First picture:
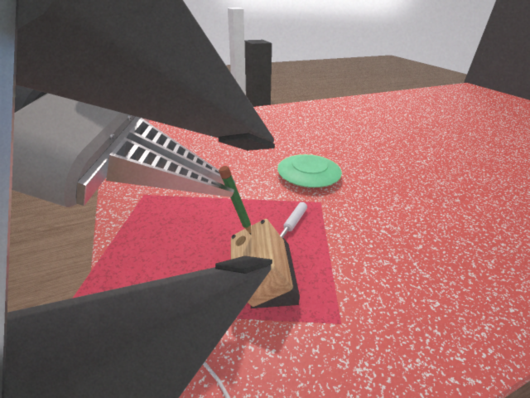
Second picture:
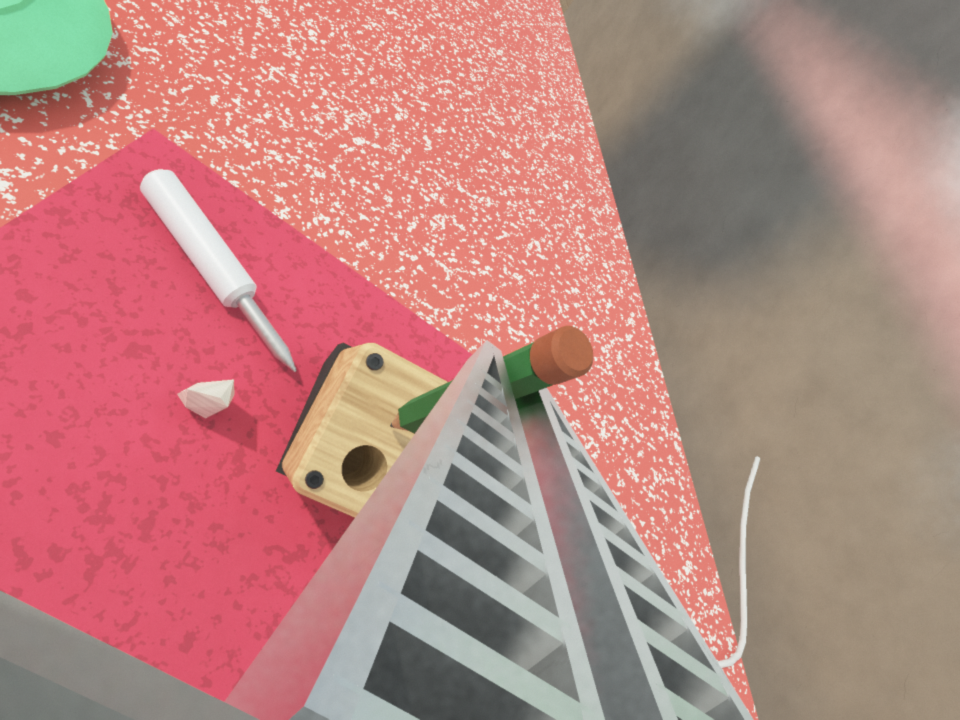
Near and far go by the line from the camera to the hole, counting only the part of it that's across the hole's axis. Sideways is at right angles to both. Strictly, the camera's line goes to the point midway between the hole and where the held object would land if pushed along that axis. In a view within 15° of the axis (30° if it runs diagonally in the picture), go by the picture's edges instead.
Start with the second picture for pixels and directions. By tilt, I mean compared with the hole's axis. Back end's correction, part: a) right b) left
b
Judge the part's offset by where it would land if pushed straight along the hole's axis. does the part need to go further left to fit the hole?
yes
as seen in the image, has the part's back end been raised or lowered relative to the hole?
it's been raised.
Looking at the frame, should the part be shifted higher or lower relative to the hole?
Lower
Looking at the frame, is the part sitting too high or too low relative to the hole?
Too high
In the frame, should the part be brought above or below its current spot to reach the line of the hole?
Below
